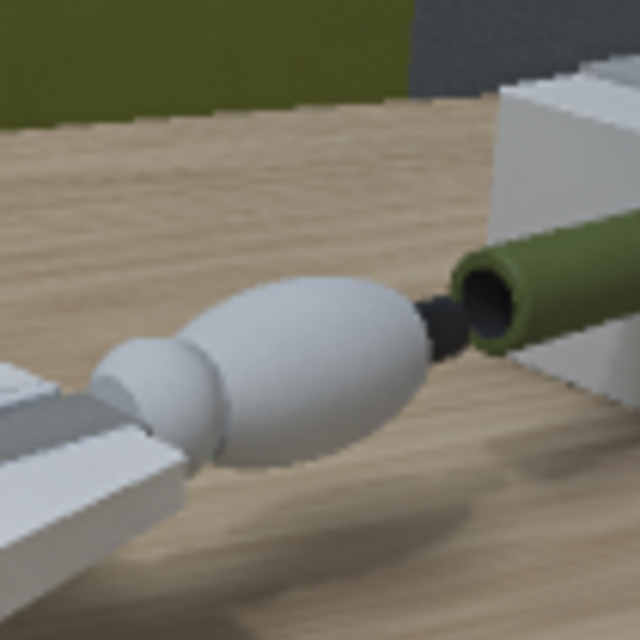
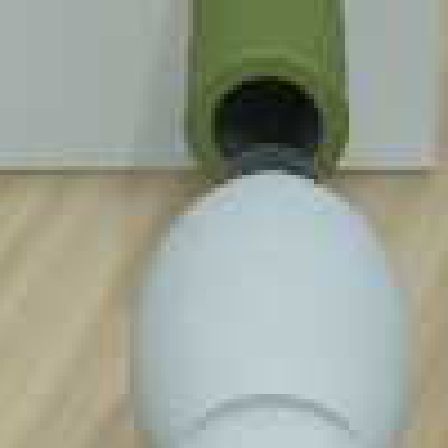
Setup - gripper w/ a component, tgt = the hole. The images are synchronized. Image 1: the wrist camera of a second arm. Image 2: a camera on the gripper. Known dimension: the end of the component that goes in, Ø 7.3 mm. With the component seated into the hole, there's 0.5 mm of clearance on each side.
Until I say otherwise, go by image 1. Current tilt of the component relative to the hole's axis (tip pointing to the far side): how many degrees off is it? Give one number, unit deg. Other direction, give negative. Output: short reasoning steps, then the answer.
If it were straight, the component would be seen about 45° from end-on
It's seen about 45° from end-on
Its tail end leans 45 - 45 = 0°
So: 0

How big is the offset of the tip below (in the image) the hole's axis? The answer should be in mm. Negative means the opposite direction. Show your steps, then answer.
Tip at [448, 326], hole at [486, 303]
Gap along the axis ≈ 6.6 mm
Pushed straight in, it lands at [487, 315]
Its miss has a component of 12.0 px toward the bottom of the picture
Scale that way ≈ 8.77 px/mm
Offset = 12.0 / 8.77 = 1.4 mm
So: 1.4

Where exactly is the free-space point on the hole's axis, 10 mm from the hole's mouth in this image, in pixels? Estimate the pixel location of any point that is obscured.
[426, 320]

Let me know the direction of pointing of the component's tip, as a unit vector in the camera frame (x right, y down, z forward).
[0.72, -0.23, 0.65]

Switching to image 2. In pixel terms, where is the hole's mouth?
[267, 128]

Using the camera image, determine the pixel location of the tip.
[271, 186]

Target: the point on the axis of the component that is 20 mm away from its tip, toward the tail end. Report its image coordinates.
[271, 328]

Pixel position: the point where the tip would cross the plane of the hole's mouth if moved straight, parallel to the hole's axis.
[271, 144]

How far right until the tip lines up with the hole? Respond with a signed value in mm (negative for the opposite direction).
-0.3

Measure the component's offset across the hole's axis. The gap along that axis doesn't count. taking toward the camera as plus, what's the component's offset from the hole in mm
-1.4 mm

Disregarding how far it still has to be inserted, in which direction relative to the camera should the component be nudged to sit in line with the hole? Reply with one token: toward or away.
toward
